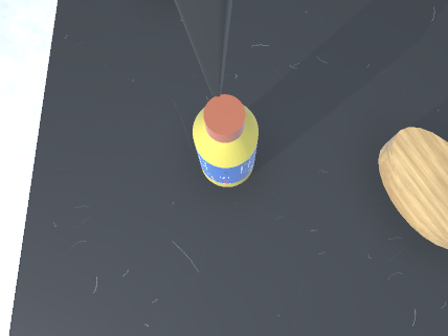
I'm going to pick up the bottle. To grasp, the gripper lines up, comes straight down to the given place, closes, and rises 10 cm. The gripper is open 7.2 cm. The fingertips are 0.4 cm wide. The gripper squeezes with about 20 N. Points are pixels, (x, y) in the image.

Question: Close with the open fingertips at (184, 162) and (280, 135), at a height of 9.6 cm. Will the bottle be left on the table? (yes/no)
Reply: yes
